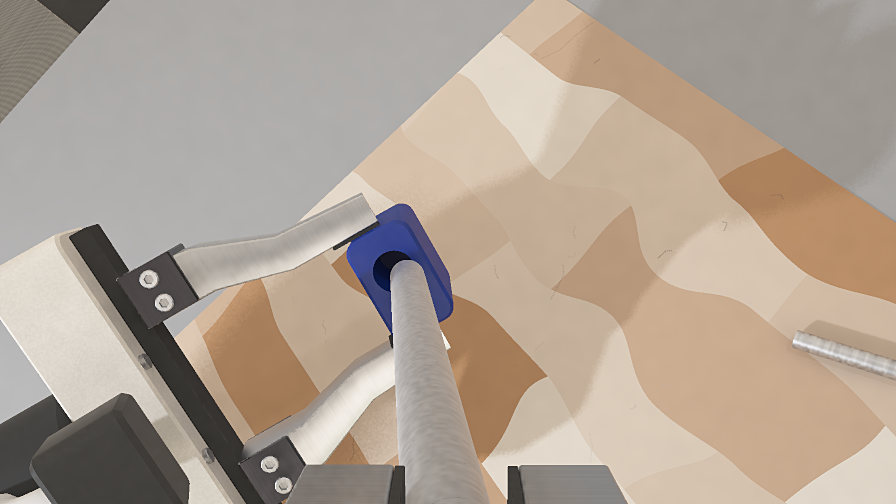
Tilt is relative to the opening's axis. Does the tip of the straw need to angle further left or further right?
Further right
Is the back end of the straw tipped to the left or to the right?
right
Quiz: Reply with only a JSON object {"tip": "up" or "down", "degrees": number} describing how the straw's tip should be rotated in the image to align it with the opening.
{"tip": "up", "degrees": 2}
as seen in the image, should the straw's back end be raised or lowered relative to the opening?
it should be lowered.
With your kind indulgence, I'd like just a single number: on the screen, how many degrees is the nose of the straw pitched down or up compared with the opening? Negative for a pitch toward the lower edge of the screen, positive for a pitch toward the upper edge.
-2°
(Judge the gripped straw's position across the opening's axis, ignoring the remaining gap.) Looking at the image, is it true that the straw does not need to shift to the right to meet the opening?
Yes
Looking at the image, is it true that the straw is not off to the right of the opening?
No
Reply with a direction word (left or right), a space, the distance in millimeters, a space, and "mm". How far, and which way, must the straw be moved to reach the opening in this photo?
left 4.1 mm
